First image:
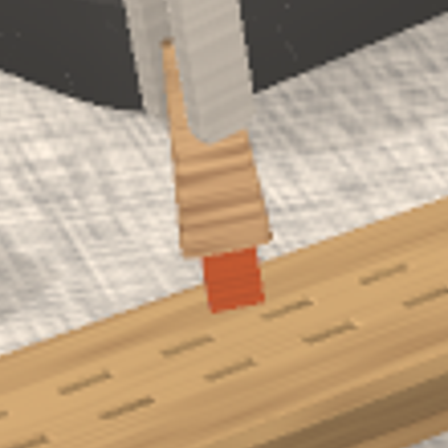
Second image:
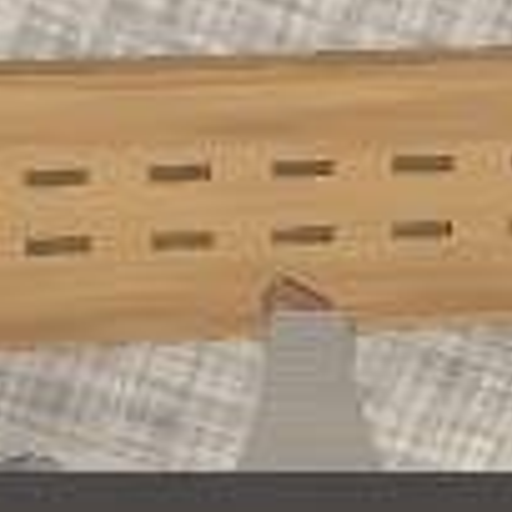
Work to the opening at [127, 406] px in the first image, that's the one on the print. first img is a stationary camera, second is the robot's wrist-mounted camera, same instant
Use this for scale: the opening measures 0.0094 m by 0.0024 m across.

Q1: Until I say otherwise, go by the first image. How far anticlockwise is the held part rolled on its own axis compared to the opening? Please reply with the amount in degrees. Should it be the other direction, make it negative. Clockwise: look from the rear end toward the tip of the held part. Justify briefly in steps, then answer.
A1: Across its tip, its midline runs from (211, 311) to (263, 301)
Matched to the opening, that would run from (216, 316) to (258, 296)
So it's rolled about 28° clockwise
Final answer: -28

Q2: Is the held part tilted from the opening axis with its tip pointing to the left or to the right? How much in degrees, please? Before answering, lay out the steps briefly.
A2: Tip at (237, 306)
20 mm back along its center line: (216, 182)
If it were straight, that would be at (231, 180)
The difference has a component of 15.4 px to the left
At about 6.92 px/mm, that's 15.4 / 6.92 = 2.2 mm
Its rear end leans asin(2.2 / 20) = 6° that way, so its tip points to the right
Final answer: 6° right

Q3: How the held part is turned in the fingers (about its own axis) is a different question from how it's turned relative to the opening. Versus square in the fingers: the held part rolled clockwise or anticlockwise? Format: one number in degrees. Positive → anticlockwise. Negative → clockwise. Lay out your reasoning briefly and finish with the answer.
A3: Across its tip, its midline runs from (211, 311) to (263, 301)
Square in the fingers, that would run from (216, 316) to (258, 296)
So it's rolled about 28° clockwise
Final answer: -28

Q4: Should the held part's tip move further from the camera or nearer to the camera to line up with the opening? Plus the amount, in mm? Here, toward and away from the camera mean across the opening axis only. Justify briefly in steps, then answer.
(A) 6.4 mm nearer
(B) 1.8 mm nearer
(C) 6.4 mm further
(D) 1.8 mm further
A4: The first image: tip at (237, 306), opening at (127, 406)
The second image: tip at (305, 291), opening at (182, 242)
Let g be the gap along the axis, d the offset away from the first image's camera, and s the offset to the right in the first image
s ≈ 16.9 mm
In the first image it looks 13.6 mm out along the axis: 0.89 g + 0.45 d - 0.01 s = 13.6
In the second image it looks 9.8 mm out along the axis: 0.32 g - 0.72 d + 0.62 s = 9.8
Solving: g = 12.2 mm, d = 6.4 mm
Final answer: A

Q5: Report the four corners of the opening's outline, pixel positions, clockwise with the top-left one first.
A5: (96, 412), (148, 393), (158, 399), (106, 418)

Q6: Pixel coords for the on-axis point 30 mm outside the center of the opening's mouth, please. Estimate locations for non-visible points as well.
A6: (116, 218)

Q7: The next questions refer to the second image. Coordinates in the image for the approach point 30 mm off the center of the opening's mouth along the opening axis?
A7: (192, 313)

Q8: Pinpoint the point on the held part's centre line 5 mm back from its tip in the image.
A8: (306, 301)

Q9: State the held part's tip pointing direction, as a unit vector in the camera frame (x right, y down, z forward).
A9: [-0.02, -0.22, 0.98]

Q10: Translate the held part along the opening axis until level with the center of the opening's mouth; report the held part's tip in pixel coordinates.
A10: (294, 264)

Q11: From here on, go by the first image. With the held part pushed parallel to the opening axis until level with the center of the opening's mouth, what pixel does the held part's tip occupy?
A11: (240, 380)

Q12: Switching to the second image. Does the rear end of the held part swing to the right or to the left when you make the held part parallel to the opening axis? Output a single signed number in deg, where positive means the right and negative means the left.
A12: 5
